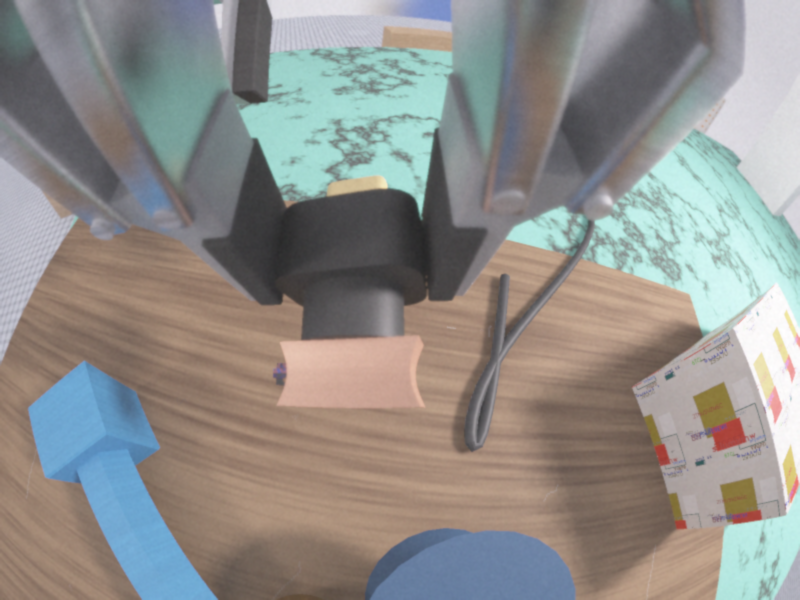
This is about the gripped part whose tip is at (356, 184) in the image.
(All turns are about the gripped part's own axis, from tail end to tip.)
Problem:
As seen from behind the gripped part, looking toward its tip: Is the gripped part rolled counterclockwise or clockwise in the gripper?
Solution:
Counterclockwise
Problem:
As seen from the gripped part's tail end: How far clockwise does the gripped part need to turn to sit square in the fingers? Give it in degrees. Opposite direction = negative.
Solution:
12
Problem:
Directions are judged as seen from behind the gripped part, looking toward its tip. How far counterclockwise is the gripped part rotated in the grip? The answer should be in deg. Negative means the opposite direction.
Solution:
12
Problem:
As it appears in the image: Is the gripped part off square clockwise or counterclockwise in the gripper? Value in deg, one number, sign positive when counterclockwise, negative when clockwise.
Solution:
12
